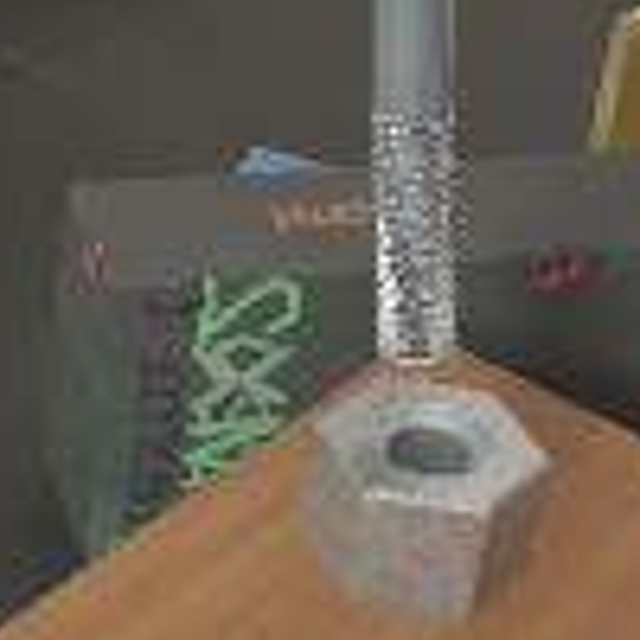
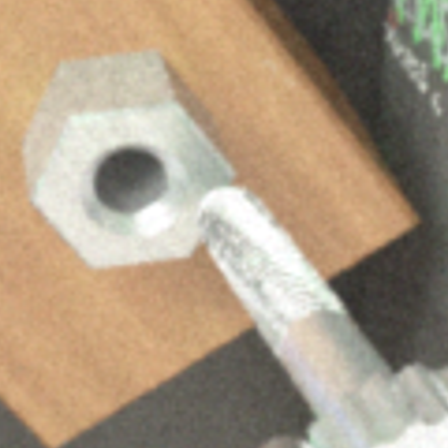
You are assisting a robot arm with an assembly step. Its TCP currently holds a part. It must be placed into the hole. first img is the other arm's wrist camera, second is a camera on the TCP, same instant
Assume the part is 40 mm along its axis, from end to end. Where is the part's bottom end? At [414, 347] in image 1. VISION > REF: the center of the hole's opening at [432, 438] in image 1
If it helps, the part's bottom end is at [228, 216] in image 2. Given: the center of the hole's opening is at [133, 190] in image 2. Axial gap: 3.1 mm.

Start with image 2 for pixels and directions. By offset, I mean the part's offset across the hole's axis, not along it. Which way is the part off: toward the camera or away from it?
Away from the camera, 3.2 mm.
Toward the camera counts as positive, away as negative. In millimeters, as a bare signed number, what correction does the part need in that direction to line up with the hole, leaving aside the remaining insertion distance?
3.2
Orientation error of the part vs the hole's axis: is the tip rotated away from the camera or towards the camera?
Away
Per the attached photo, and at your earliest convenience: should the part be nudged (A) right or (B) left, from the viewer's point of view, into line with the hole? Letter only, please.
B
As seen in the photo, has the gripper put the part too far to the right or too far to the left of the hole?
It has put it too far to the right.
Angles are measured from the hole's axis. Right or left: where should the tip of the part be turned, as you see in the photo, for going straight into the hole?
right
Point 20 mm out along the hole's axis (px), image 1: [474, 216]
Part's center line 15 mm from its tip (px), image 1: [414, 177]
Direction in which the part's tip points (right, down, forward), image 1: [0.08, 0.89, 0.45]
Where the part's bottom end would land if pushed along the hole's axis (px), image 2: [221, 197]
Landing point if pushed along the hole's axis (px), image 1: [409, 379]
